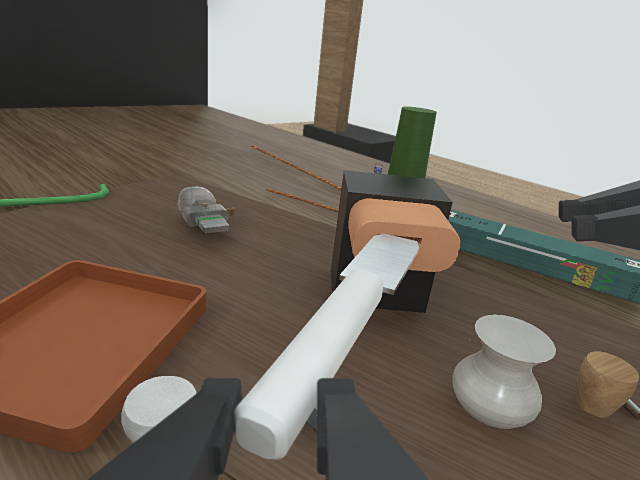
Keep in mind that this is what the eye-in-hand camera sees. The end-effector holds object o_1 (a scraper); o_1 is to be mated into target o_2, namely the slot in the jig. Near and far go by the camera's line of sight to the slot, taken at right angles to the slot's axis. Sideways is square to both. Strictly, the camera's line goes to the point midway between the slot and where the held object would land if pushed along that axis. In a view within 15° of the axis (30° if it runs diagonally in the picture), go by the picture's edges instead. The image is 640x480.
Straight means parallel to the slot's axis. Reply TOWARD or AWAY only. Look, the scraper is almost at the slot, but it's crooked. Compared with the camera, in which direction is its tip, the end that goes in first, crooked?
AWAY
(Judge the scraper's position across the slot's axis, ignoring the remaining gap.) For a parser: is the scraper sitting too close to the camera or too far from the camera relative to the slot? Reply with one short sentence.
It is too close to the camera.
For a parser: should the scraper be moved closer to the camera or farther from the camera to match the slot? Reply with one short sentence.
It should be moved farther from the camera.
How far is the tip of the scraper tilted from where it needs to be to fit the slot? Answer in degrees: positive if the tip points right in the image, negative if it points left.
+21°
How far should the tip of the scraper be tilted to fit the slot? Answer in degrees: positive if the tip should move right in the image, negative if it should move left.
-21°
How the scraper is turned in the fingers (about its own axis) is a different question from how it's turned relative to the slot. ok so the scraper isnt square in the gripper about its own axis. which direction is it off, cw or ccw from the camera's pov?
cw
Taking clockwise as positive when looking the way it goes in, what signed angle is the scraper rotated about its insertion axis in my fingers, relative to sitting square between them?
4°
